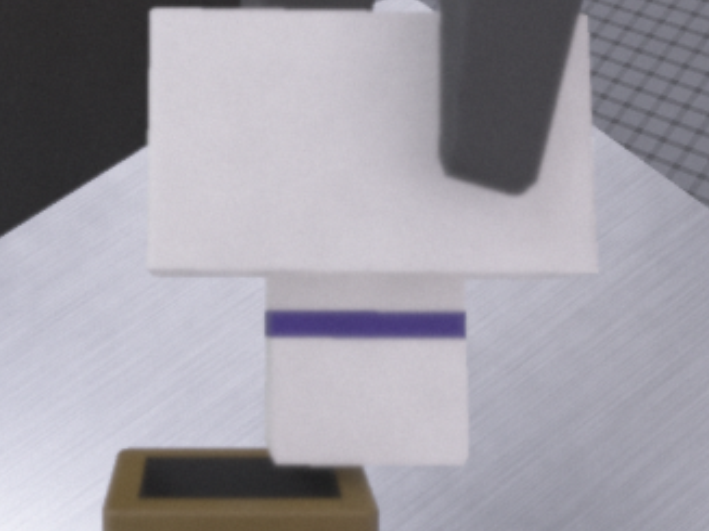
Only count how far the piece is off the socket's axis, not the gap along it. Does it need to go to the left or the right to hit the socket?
left

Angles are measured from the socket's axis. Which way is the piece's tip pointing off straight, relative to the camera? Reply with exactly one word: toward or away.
toward

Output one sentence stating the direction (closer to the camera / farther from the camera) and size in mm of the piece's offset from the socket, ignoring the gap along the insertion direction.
The piece is 2.9 mm farther from the camera.

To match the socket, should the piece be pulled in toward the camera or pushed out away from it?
Pulled in
